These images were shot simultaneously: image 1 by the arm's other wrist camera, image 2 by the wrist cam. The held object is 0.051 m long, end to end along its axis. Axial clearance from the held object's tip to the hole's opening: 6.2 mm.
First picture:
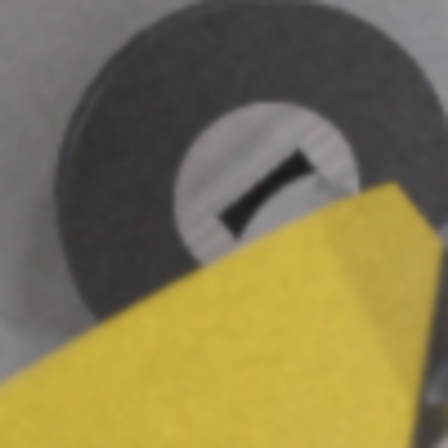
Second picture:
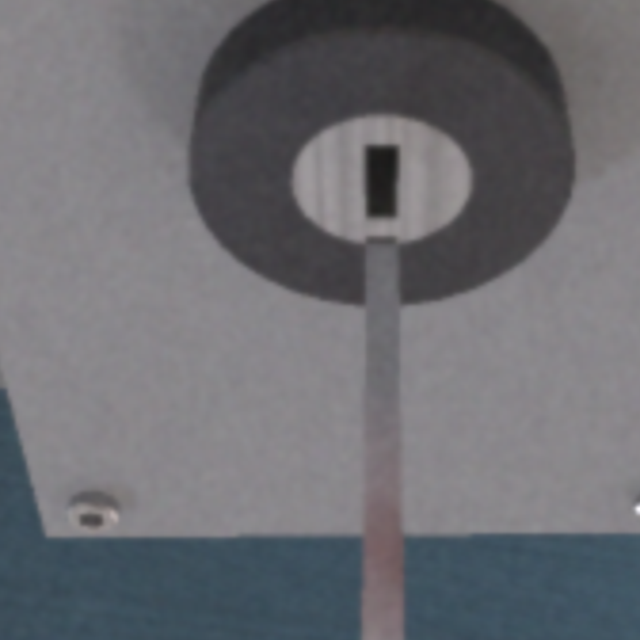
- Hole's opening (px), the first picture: [268, 194]
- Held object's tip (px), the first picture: [284, 207]
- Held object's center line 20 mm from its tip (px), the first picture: [346, 263]
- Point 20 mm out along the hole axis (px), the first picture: [323, 245]
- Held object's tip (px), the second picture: [382, 246]
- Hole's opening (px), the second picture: [381, 182]
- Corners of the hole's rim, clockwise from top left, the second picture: [364, 145], [399, 144], [398, 217], [365, 217]
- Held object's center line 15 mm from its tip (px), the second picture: [382, 434]
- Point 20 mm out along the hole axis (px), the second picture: [382, 416]
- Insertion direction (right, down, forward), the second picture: [-0.01, -0.59, 0.80]
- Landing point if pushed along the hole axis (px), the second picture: [381, 182]
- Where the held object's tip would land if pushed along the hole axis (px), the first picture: [269, 193]
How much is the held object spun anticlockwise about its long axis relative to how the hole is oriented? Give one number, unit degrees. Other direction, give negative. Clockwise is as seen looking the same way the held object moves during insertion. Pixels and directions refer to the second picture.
0
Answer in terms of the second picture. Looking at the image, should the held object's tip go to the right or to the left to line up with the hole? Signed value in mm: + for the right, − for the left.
0.0
